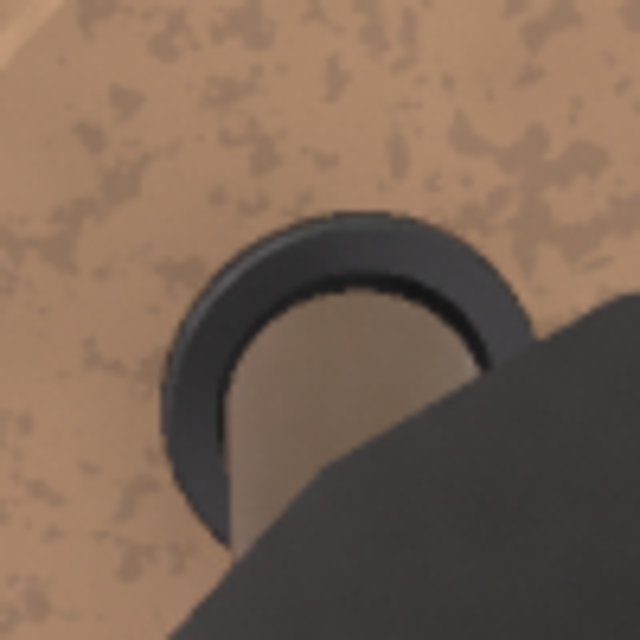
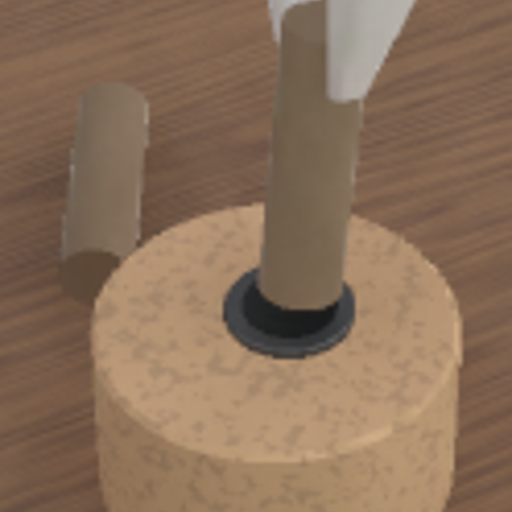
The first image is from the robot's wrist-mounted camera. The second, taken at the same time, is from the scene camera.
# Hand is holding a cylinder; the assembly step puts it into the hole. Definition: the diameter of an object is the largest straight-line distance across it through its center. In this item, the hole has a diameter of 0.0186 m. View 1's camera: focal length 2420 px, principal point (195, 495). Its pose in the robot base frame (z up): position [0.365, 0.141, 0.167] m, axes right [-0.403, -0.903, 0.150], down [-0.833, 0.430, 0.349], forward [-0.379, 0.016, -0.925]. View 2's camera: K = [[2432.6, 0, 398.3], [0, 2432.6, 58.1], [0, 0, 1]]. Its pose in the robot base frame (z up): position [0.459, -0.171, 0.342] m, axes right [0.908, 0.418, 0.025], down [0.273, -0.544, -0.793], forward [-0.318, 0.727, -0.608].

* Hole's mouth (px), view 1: (357, 409)
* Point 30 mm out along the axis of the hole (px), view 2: (289, 184)
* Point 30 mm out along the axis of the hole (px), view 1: (476, 587)
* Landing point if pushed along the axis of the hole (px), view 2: (300, 305)
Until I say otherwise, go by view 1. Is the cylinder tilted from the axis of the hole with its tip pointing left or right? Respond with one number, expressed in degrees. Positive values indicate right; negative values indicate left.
9
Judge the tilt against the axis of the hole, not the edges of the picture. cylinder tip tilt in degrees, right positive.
9
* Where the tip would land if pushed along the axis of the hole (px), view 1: (338, 387)
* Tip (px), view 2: (300, 285)
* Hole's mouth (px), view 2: (289, 304)
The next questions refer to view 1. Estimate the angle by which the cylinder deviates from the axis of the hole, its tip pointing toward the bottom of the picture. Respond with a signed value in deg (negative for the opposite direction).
-3
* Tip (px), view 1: (355, 413)
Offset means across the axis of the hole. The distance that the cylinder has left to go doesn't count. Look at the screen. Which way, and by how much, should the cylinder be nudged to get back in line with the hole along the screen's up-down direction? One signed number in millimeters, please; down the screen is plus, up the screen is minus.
+1.6 mm
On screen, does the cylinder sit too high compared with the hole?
Yes
